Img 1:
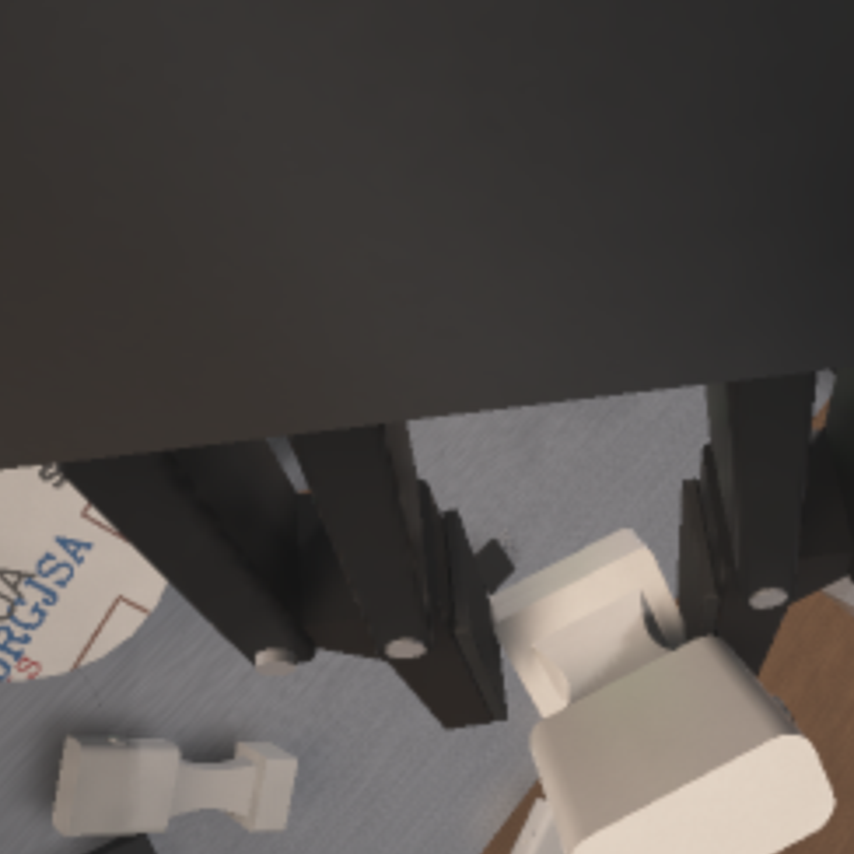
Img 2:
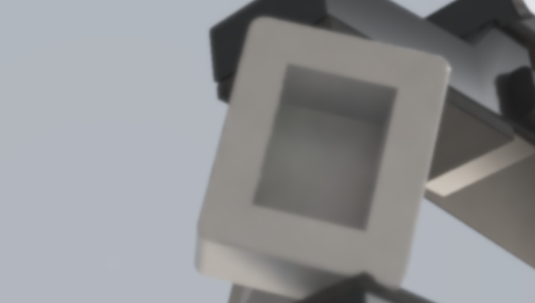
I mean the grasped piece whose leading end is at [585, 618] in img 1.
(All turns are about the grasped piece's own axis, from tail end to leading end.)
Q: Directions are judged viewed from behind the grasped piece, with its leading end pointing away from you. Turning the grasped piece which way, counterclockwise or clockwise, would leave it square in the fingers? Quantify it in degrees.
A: Clockwise, 18°

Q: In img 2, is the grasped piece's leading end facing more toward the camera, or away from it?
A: Toward
